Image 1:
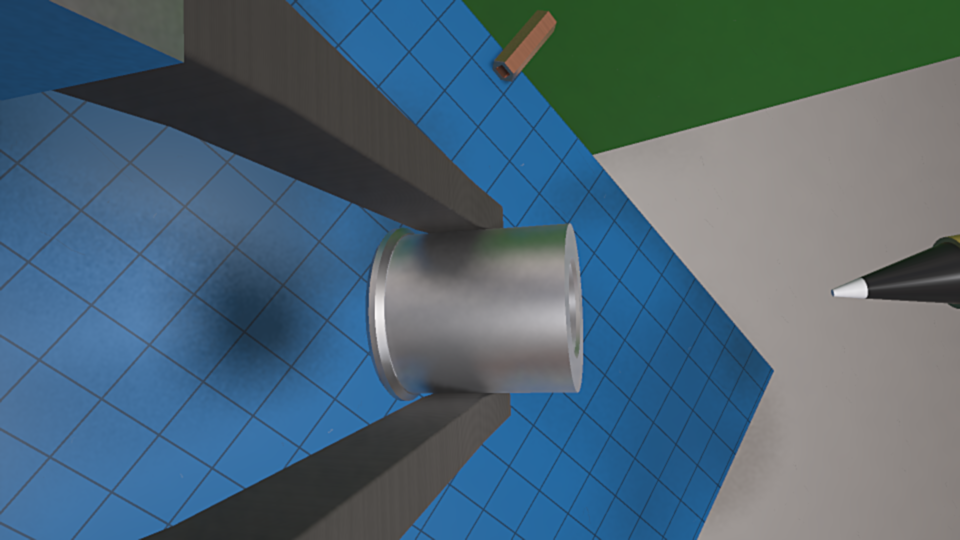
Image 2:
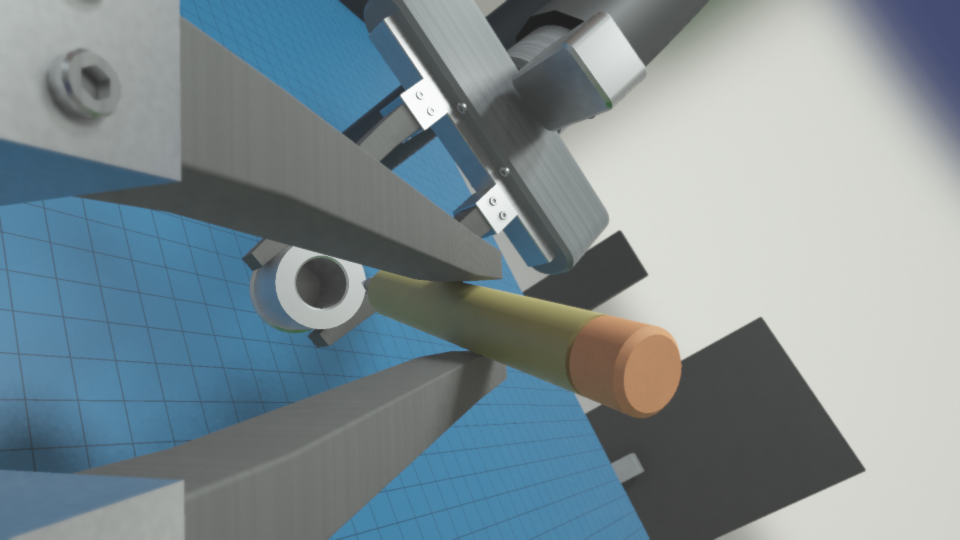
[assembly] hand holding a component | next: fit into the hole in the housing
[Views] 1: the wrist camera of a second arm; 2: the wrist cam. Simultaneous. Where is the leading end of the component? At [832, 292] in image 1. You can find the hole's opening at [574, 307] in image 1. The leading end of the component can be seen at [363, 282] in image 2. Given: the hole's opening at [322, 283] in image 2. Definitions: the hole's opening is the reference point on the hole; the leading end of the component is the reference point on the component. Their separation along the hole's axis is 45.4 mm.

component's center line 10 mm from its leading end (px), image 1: [891, 283]
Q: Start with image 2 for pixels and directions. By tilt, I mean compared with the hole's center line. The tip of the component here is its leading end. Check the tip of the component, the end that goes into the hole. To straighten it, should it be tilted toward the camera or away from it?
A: Toward the camera
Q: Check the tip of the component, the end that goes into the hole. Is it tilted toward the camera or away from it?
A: Away from it
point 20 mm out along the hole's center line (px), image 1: [685, 303]
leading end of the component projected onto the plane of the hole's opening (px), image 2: [315, 291]
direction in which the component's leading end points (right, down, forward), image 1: [-0.98, 0.18, 0.12]
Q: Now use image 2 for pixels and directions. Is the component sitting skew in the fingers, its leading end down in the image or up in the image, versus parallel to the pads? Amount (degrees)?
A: 10.2° up
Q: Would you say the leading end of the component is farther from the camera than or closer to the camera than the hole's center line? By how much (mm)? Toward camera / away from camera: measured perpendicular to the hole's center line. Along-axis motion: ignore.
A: 2.9 mm closer
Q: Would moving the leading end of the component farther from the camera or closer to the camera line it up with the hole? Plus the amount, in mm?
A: 2.9 mm farther
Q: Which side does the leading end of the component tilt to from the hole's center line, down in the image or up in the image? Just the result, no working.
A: up
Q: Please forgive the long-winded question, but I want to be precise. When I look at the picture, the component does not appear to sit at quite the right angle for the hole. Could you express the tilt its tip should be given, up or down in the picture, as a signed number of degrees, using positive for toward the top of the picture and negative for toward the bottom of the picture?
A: -10.0°
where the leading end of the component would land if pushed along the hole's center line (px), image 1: [576, 303]
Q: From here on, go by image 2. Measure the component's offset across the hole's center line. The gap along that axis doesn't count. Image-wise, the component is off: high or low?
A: Low
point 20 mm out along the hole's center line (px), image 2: [341, 278]
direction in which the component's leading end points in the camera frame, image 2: [-0.51, -0.09, 0.85]
